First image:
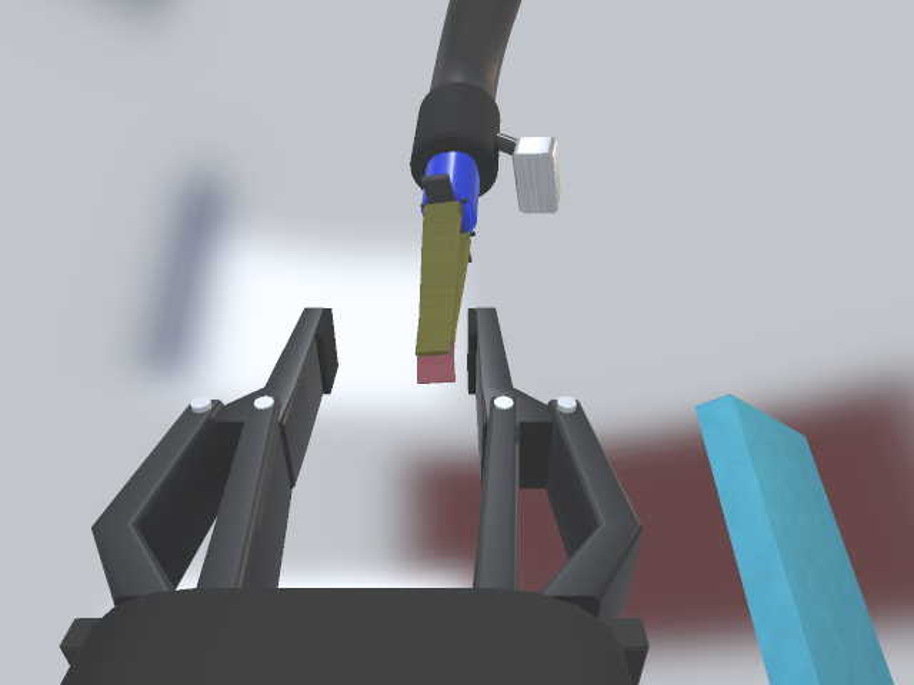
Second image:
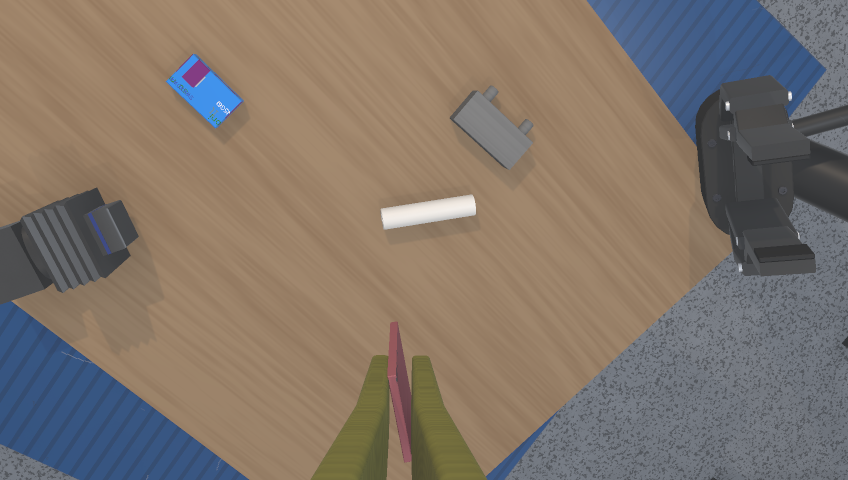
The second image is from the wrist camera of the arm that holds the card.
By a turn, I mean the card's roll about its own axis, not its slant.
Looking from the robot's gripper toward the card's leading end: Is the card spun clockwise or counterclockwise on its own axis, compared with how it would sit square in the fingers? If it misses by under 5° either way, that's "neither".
Counterclockwise
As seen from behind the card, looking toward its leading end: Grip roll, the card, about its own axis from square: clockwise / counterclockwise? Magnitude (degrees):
Counterclockwise, 10°
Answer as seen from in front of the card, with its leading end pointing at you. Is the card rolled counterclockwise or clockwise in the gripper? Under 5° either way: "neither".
Clockwise
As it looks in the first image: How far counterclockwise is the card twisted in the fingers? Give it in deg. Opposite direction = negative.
-10
